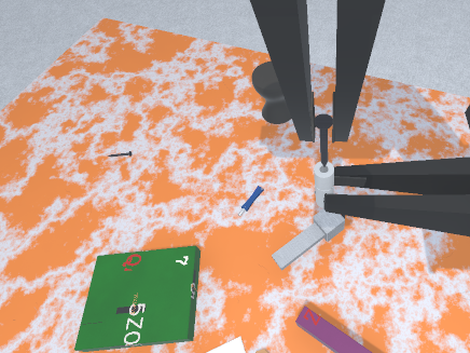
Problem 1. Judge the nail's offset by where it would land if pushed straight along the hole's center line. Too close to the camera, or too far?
Too close.
